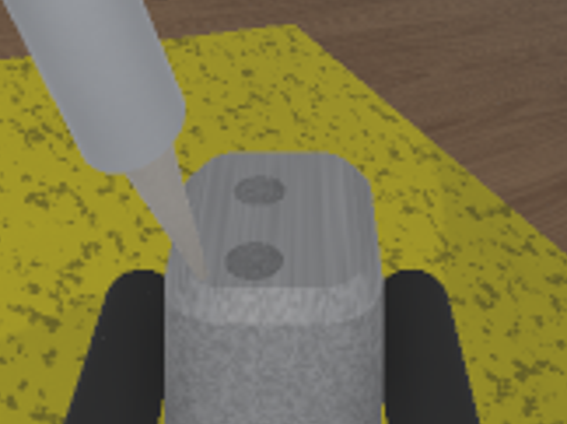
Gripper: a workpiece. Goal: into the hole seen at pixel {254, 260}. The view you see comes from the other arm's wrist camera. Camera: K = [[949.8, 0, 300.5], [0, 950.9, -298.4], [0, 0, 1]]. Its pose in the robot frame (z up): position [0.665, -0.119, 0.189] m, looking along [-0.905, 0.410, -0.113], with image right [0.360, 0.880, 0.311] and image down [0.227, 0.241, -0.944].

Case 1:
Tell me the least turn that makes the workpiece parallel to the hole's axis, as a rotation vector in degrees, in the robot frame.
[-21, -16, -8]
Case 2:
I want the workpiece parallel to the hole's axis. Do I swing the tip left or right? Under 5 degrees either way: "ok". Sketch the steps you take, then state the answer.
Tip at (202, 275)
30 mm back along its center line: (118, 92)
If it were straight, that would be at (201, 11)
The difference has a component of 75.3 px left
At about 9.75 px/mm, that's 75.3 / 9.75 = 7.7 mm
Its rear end leans asin(7.7 / 30) = 15° that way, so its tip points right
So: Left
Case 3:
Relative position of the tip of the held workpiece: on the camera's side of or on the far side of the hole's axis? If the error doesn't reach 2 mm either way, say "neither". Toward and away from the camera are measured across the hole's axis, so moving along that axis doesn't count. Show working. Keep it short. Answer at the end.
Tip at (202, 275), hole at (254, 260)
Gap along the axis ≈ 3.3 mm
Pushed straight in, it lands at (202, 303)
Its miss has a component of 39.8 px towards the camera
Scale that way ≈ 5.77 px/mm
Offset = 39.8 / 5.77 = 6.9 mm
So: Camera's side
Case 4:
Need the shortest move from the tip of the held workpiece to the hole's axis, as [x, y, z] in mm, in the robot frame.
[-4.8, 7.6, 1.3]
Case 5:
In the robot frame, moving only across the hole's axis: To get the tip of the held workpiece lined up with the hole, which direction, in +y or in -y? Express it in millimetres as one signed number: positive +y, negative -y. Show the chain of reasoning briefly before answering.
Move right ≈ 5.9 mm, along [0.29, 0.91, 0.31]
Move away from the camera ≈ 6.9 mm, along [-0.94, 0.32, -0.08]
y: 5.9 × 0.91 + 6.9 × 0.32 = 7.6 mm
So: +7.6
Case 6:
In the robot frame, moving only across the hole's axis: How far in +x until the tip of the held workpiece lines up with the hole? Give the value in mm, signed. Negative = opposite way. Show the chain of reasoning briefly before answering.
Move right ≈ 5.9 mm, along [0.29, 0.91, 0.31]
Move away from the camera ≈ 6.9 mm, along [-0.94, 0.32, -0.08]
x: 5.9 × 0.29 + 6.9 × -0.94 = -4.8 mm
So: -4.8
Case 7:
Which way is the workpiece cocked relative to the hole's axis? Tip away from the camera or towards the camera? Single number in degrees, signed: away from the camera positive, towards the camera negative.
+23
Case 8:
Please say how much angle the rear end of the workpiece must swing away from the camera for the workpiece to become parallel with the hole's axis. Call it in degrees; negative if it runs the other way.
+23
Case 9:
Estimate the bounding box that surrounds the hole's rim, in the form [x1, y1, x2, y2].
[224, 242, 283, 280]
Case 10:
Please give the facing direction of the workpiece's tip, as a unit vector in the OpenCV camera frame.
[0.23, 0.86, 0.45]
